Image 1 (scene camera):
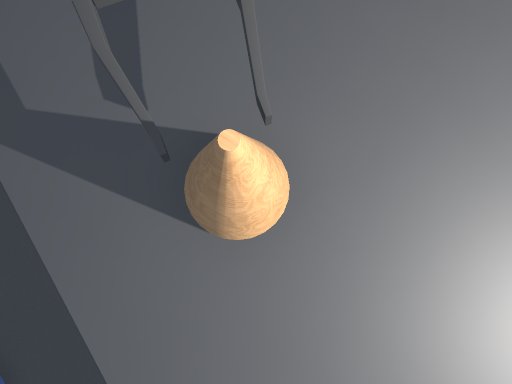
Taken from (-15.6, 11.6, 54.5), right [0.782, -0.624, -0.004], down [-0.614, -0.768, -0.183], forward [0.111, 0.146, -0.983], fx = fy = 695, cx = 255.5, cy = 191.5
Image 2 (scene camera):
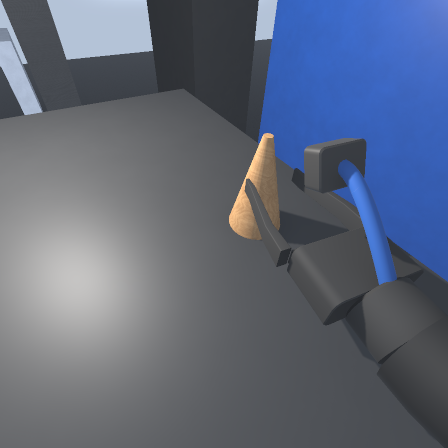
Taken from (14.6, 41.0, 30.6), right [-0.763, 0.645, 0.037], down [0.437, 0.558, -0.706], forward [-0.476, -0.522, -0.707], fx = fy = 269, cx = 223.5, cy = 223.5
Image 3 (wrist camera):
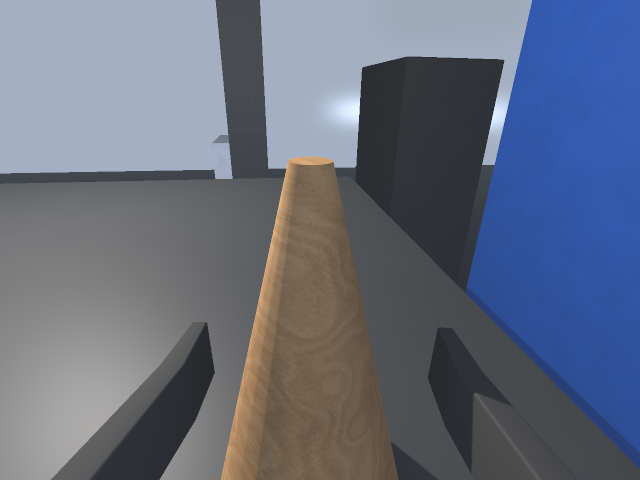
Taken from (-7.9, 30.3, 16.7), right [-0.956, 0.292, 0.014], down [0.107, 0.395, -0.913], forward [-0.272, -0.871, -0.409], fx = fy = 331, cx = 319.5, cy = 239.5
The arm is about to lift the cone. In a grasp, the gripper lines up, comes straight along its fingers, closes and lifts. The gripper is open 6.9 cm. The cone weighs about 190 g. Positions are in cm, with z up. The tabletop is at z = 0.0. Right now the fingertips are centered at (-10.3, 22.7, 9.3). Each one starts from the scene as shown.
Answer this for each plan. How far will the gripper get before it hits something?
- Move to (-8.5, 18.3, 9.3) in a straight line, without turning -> About 2.6 cm
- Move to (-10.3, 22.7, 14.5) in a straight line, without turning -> All the way
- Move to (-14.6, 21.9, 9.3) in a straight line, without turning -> About 1.3 cm
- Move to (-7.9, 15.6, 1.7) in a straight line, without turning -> About 2.8 cm
